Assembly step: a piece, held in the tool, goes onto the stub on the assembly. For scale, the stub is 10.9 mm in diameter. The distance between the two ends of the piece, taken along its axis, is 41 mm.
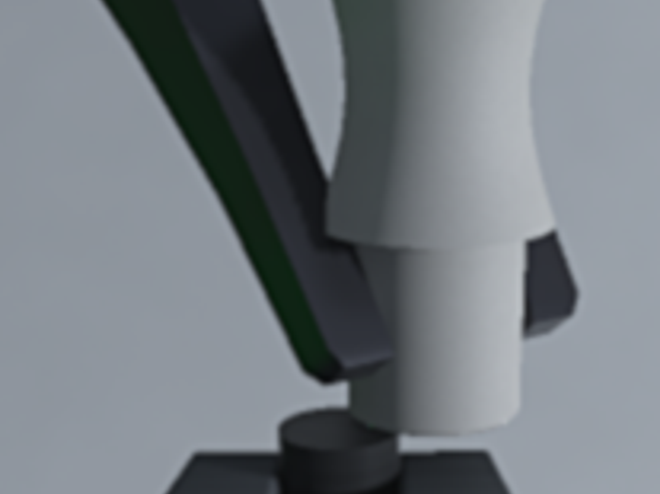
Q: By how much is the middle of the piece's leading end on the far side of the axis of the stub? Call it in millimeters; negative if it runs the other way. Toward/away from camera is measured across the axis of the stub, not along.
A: 4.5
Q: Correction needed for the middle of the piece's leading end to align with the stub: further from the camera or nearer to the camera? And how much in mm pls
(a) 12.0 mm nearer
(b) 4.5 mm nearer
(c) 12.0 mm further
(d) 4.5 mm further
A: b
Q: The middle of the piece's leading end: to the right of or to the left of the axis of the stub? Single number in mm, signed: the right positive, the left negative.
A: 8.5
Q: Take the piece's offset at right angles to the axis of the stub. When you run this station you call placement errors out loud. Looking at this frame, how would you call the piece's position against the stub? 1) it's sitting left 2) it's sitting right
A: 2
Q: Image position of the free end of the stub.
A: (338, 427)
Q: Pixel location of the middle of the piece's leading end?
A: (433, 407)
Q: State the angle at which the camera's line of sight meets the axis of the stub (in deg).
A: 69.4°
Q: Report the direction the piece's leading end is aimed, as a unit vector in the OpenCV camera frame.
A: [0.01, 0.93, 0.36]
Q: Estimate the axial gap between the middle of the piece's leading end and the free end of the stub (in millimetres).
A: 0.1 mm
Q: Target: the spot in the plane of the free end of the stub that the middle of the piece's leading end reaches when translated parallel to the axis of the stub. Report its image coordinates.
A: (433, 409)
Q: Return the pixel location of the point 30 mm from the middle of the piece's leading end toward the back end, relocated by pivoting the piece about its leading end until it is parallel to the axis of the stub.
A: (436, 70)
